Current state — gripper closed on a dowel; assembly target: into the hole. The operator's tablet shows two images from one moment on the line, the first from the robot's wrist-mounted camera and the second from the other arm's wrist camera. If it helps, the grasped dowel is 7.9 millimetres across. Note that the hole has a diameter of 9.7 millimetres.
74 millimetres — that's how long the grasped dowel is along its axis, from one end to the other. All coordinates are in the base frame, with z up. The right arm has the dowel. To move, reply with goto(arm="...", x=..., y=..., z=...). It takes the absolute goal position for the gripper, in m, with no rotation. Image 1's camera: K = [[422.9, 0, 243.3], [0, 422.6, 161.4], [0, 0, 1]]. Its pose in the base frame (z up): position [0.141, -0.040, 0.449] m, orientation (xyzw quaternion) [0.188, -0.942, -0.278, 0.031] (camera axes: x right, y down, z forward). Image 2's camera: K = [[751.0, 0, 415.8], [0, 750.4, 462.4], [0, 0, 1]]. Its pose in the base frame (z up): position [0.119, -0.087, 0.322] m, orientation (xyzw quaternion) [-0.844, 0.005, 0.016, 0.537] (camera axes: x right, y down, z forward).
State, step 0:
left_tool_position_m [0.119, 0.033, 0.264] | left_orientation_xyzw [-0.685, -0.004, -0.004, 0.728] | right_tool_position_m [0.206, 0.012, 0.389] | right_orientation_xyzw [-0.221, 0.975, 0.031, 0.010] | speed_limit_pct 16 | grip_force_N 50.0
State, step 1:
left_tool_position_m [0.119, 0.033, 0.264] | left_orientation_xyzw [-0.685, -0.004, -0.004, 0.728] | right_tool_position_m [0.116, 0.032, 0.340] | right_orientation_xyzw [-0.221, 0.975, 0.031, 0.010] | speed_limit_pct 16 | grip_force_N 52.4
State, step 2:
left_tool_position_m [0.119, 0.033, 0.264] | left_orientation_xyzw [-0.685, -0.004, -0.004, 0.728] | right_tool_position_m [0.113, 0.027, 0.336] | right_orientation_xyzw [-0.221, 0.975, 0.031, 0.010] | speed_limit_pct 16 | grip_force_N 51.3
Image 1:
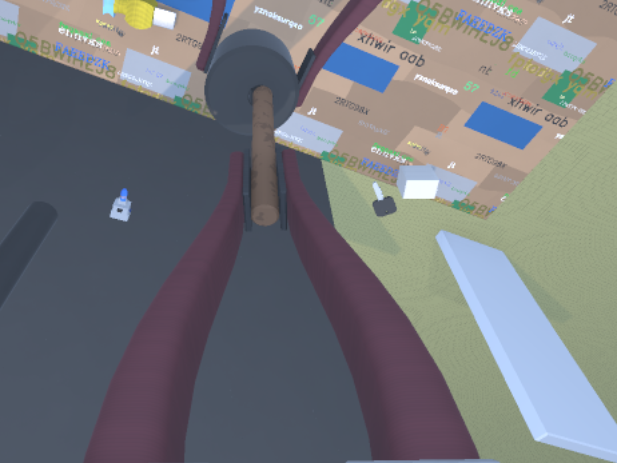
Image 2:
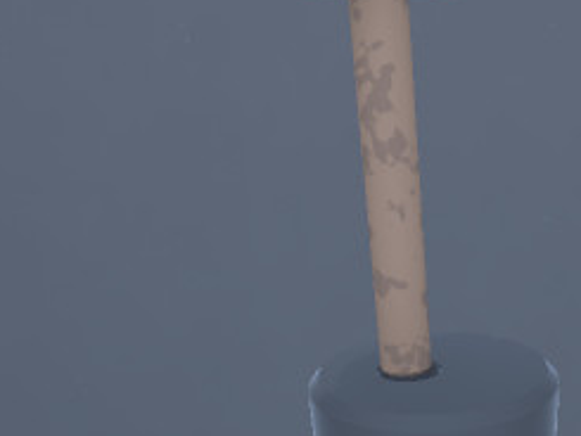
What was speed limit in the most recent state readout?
16%
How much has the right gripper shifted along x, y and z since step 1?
[-0.003, -0.005, -0.004]
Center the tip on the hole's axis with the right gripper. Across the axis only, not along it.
goto(arm="right", x=0.113, y=0.029, z=0.336)
